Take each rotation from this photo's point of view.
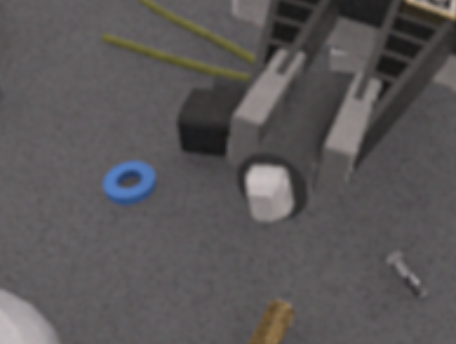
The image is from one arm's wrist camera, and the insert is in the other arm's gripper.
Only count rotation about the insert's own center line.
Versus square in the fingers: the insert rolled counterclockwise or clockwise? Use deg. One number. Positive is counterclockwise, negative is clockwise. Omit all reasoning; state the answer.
19
